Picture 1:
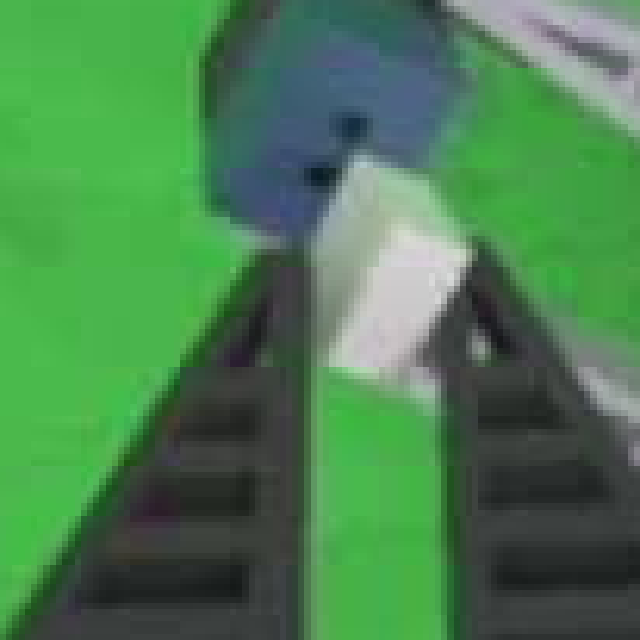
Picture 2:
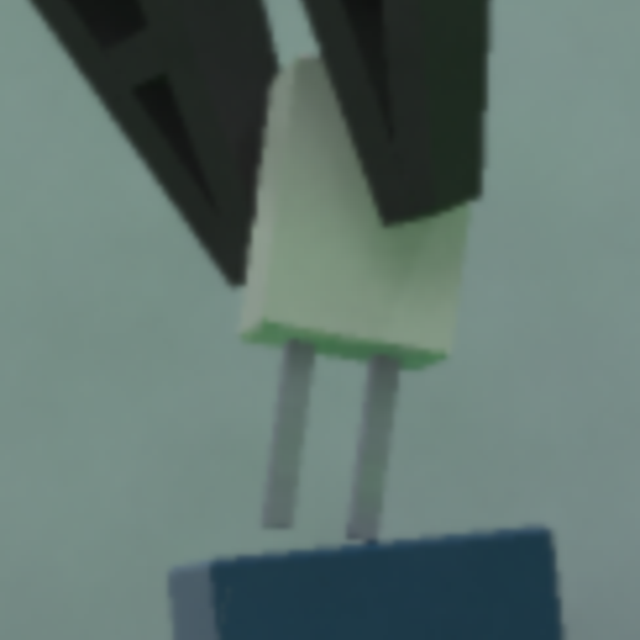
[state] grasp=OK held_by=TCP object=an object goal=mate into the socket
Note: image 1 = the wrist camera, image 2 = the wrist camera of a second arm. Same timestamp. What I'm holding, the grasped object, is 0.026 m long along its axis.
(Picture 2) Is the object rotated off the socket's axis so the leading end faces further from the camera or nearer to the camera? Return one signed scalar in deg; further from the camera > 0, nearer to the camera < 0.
-4
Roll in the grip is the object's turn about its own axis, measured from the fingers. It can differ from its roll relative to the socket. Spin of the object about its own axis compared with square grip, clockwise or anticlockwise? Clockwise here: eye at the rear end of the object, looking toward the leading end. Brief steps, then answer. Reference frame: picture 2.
Across its leading end, its midline runs from (263, 524) to (374, 541)
Square in the fingers, that would run from (276, 523) to (360, 542)
So it's rolled about 28° clockwise
=> Clockwise
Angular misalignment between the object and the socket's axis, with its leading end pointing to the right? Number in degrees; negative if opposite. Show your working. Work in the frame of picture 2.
Leading end at (319, 533)
10 mm back along its center line: (341, 359)
If it were straight, that would be at (301, 357)
The difference has a component of 40.3 px to the right
At about 17.45 px/mm, that's 40.3 / 17.45 = 2.3 mm
Its rear end leans asin(2.3 / 10) = 13° that way, so its leading end points to the left
=> -13
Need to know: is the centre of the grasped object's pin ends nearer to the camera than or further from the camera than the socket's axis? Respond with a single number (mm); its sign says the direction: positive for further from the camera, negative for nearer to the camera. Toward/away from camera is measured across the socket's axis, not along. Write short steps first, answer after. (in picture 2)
Picture 2: leading end at (319, 533), socket at (352, 547)
Picture 1: leading end at (335, 184), socket at (335, 153)
Let g be the gap along the axis, d the offset away from picture 2's camera, and s the offset to the right in picture 2
s ≈ -1.8 mm
In picture 2 it looks 1.0 mm out along the axis: 1.0 g - 0.02 d = 1.0
In picture 1 it looks -0.3 mm across the axis (right is positive): -0.67 d + 0.74 s = -0.3
Solving: g = 1.0 mm, d = -1.5 mm
=> -1.5
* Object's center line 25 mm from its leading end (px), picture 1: (395, 303)
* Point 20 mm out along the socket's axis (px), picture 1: (354, 298)
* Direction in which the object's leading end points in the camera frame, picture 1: [-0.21, -0.25, 0.95]
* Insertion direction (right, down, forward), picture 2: [0.10, 0.99, 0.02]
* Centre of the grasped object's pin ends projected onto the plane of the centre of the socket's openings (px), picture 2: (321, 549)
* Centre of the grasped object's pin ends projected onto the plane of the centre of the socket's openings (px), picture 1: (335, 178)
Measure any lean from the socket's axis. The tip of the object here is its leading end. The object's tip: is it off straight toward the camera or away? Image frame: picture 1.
Away, by 12°.
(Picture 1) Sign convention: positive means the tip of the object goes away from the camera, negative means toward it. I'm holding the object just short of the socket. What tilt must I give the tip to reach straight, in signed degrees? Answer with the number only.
-12
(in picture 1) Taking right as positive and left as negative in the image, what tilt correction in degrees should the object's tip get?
7°
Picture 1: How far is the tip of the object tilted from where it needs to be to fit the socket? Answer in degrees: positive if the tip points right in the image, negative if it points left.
-7°
